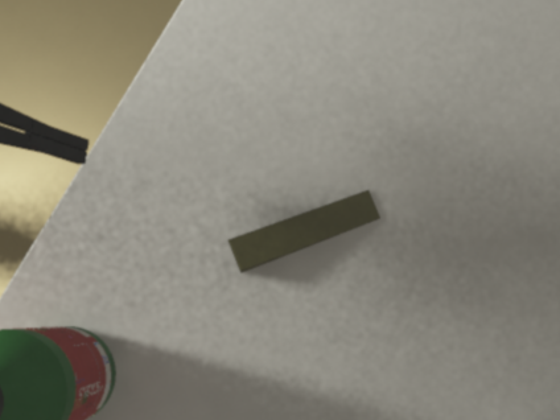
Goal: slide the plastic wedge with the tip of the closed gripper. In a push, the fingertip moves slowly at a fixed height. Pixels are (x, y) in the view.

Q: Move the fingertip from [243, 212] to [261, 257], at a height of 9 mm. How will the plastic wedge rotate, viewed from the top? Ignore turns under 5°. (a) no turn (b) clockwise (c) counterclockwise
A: c
